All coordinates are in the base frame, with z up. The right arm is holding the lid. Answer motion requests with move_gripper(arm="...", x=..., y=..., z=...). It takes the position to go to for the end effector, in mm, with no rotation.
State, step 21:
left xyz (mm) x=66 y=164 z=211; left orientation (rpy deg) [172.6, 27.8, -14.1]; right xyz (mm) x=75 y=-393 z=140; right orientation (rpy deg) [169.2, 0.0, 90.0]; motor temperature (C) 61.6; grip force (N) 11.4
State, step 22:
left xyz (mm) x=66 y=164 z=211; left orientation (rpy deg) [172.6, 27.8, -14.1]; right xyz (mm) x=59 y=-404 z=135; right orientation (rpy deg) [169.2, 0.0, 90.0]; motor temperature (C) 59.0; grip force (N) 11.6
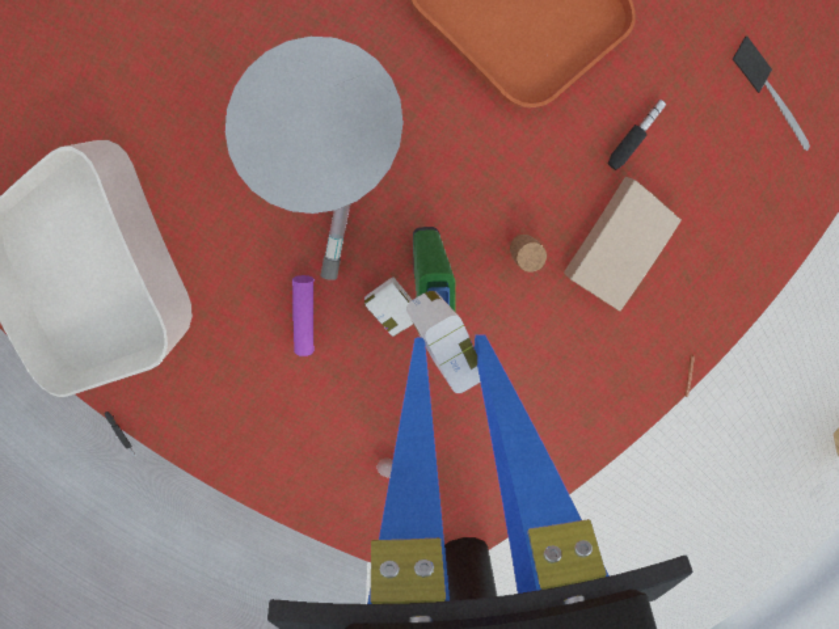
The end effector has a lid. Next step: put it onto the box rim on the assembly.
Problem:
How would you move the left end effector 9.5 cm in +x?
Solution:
move_gripper(arm="left", x=161, y=164, z=211)

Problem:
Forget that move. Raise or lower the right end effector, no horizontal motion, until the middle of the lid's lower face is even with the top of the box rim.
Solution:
move_gripper(arm="right", x=59, y=-404, z=114)
